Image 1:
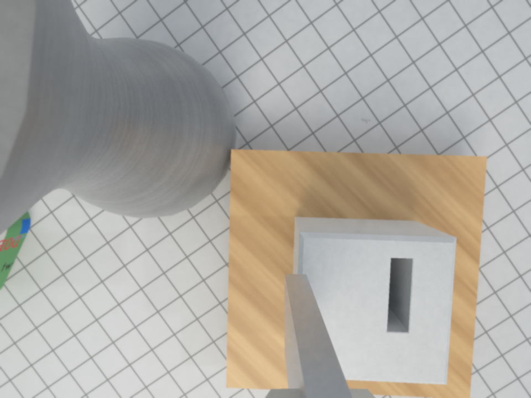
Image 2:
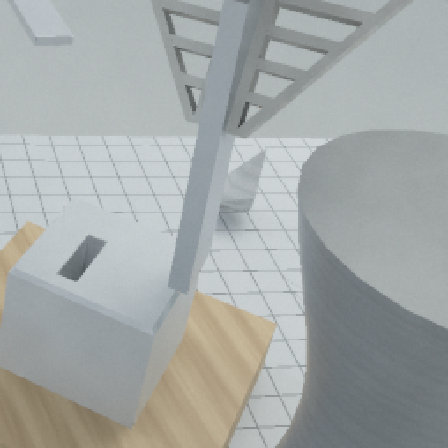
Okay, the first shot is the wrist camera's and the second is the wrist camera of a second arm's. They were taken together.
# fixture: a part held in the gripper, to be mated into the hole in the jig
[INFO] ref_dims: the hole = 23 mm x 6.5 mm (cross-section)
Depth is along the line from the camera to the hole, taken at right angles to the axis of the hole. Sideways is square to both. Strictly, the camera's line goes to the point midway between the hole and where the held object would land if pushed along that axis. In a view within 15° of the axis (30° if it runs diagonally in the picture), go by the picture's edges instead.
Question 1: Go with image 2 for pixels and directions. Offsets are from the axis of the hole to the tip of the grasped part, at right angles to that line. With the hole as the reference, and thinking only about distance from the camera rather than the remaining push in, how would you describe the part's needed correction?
Further from the camera

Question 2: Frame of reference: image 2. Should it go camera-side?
No.

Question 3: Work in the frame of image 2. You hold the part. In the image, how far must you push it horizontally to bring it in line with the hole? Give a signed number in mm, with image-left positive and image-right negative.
+31.9 mm

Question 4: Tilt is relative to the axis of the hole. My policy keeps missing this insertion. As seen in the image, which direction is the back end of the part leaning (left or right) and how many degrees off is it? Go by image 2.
Left, 2.1 degrees

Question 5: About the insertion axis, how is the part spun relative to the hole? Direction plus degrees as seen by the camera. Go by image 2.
CCW 1.6°

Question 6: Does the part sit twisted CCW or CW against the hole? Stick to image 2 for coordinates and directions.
It sits twisted 1.6° CCW.
